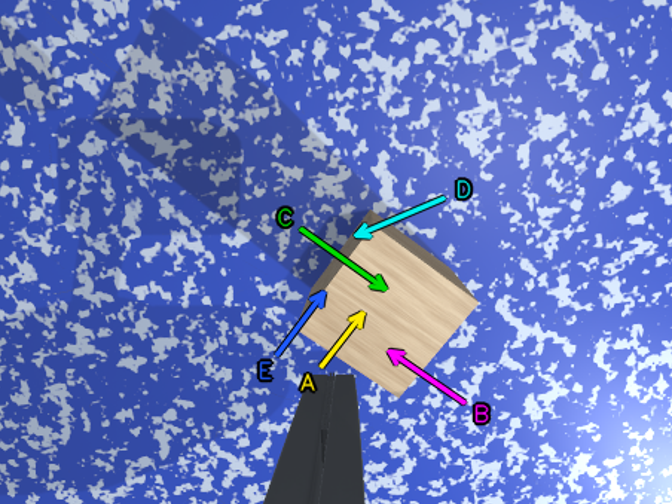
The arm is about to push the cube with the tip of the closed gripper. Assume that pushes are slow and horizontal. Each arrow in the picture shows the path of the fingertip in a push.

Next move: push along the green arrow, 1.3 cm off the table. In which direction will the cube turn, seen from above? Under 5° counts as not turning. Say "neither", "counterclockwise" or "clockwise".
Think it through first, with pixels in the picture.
The push goes from (301, 229) to (384, 288).
In the picture, it goes mostly right.
The center of mass is at (383, 294). Projected to the push's height, it's at (382, 287).
The push's line passes through the center of mass.
Pushing right, through the center of mass, slides it with almost no turn.
Answer: neither
